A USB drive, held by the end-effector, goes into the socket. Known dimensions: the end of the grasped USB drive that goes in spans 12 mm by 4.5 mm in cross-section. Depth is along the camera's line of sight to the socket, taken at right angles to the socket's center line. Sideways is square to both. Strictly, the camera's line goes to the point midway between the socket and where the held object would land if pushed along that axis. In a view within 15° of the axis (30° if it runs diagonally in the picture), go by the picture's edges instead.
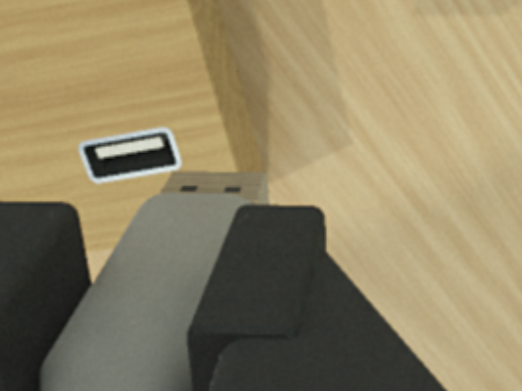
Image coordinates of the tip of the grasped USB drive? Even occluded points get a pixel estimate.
[221, 187]
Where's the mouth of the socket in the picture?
[130, 155]
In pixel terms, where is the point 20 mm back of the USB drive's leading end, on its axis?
[187, 261]
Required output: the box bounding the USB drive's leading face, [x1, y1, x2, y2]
[171, 170, 269, 204]
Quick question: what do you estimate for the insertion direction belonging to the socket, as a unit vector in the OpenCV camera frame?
[0.01, -0.53, 0.85]
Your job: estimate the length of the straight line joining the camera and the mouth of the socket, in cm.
14.1 cm
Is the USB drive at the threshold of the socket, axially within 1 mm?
No
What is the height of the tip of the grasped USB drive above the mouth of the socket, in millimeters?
16.9
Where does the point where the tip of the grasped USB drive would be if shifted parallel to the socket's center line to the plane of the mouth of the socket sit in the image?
[241, 139]
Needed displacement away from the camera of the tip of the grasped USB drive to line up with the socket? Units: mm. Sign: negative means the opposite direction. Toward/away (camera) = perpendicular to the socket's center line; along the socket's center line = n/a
10.8
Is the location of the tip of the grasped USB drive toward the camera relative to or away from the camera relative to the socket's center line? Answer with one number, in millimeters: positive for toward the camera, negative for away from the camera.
10.8
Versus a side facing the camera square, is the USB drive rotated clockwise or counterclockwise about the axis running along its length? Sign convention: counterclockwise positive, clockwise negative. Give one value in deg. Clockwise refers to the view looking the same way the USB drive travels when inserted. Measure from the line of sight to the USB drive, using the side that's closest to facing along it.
27
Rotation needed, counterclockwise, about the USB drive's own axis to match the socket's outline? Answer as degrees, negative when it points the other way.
11
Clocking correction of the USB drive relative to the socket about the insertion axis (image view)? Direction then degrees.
CCW 11 deg
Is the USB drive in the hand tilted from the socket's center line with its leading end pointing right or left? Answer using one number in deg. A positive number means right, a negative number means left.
1
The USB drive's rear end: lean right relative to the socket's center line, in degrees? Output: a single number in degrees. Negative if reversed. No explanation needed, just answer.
-1
